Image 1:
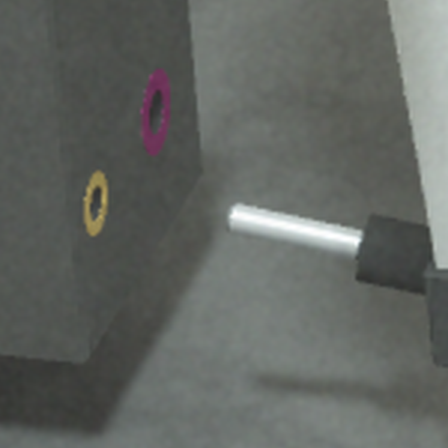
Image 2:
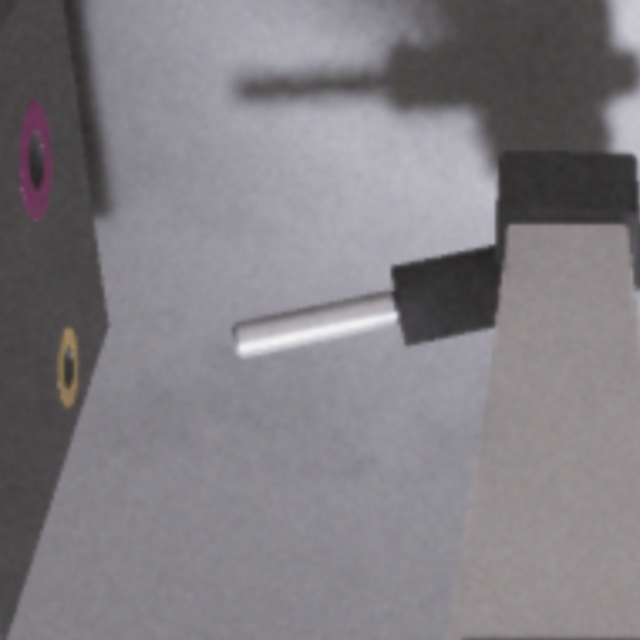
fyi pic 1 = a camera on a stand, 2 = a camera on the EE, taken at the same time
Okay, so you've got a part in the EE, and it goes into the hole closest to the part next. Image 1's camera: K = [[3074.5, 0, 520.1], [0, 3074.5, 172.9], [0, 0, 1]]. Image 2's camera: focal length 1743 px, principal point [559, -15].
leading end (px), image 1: [228, 217]
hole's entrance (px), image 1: [95, 203]
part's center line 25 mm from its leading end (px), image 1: [416, 258]
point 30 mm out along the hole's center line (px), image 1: [317, 224]
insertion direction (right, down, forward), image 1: [-0.98, -0.09, 0.19]
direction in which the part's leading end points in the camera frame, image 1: [-0.98, -0.21, 0.04]
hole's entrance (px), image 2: [68, 367]
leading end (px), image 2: [233, 341]
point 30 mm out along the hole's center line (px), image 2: [350, 353]
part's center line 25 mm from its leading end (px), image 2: [460, 293]
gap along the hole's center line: 17.6 mm
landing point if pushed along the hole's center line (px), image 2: [68, 349]
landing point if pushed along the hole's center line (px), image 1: [100, 205]
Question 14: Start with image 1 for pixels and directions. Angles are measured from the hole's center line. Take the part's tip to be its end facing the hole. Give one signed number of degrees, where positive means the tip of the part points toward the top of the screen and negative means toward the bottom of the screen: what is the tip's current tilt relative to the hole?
7
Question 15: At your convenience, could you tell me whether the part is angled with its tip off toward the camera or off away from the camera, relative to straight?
Toward
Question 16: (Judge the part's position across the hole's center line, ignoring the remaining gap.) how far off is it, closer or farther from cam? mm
farther, 1.9 mm
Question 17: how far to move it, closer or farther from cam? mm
closer, 1.9 mm
